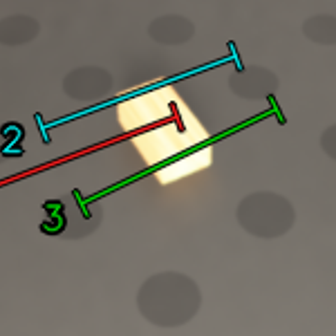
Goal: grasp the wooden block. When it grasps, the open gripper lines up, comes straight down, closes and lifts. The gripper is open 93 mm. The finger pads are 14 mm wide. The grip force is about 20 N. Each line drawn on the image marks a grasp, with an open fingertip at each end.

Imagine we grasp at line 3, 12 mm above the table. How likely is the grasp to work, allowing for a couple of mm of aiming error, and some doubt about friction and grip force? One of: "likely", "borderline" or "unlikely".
likely
